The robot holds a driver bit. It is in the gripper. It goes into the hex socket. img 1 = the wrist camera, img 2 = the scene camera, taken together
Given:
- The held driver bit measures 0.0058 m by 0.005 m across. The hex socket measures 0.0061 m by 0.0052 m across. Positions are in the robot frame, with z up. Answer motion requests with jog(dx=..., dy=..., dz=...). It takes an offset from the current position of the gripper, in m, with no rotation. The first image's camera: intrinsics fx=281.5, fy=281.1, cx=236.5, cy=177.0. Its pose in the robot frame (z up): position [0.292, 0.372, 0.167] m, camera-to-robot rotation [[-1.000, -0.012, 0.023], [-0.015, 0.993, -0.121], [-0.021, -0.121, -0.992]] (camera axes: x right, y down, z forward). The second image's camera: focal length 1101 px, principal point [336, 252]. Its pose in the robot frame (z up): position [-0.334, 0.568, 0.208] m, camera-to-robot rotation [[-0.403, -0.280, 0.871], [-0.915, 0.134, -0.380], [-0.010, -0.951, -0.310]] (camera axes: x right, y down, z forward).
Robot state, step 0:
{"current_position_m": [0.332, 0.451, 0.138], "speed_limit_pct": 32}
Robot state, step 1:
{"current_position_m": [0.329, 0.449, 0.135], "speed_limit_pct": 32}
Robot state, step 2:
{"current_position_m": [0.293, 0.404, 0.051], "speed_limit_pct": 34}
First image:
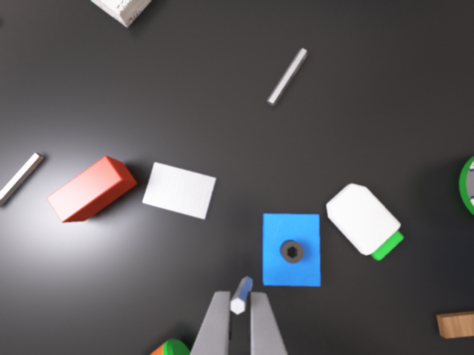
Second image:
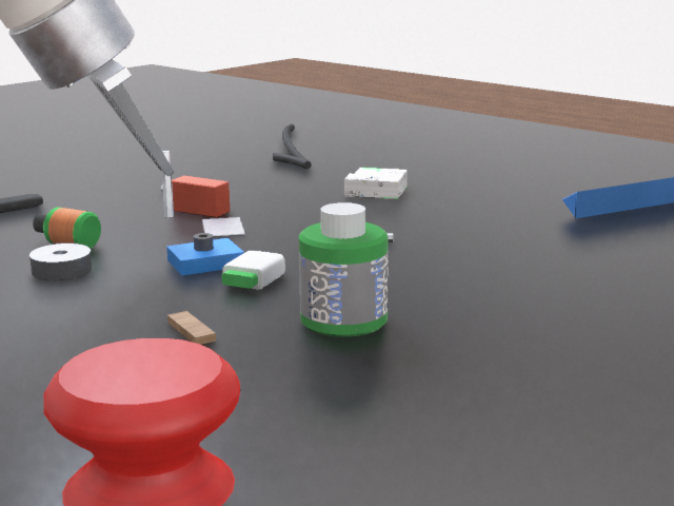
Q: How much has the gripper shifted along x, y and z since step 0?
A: [-0.039, -0.047, -0.087]
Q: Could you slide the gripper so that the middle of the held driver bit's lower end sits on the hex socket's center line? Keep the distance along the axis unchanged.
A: jog(dx=-0.023, dy=-0.014, dz=0.000)
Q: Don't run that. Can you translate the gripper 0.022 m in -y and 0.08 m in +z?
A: jog(dx=0.000, dy=-0.022, dz=0.080)
